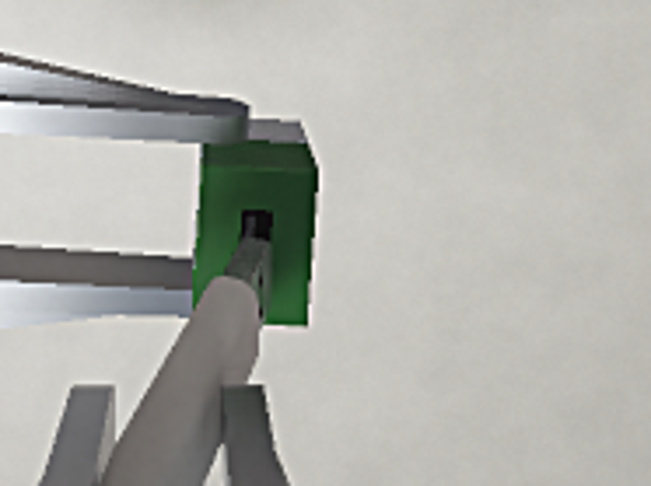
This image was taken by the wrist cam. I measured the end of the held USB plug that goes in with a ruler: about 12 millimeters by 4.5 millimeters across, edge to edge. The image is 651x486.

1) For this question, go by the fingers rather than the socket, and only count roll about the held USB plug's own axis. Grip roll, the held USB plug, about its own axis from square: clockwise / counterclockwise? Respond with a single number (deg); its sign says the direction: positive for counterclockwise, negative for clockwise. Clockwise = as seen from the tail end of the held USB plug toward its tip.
1
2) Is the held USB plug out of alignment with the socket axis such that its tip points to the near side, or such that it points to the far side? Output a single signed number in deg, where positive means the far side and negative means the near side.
-3
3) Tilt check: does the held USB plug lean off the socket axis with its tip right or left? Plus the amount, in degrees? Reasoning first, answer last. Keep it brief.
Tip at (257, 272)
30 mm back along its center line: (187, 411)
If it were straight, that would be at (274, 399)
The difference has a component of 88.1 px left
At about 8.21 px/mm, that's 88.1 / 8.21 = 10.7 mm
Its tail end leans asin(10.7 / 30) = 21° that way, so its tip points right
So: 21° right
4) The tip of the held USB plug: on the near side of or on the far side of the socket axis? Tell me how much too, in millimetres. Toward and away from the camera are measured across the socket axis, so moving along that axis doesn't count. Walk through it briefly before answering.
Tip at (257, 272), socket at (255, 247)
Gap along the axis ≈ 1.4 mm
Pushed straight in, it lands at (256, 267)
Its miss has a component of 20.3 px to the far side
Scale that way ≈ 5.99 px/mm
Offset = 20.3 / 5.99 = 3.4 mm
So: 3.4 mm to the far side
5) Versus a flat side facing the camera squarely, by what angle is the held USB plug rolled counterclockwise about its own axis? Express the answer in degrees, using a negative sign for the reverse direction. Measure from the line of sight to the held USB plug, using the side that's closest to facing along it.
23
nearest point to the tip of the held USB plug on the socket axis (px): (255, 251)
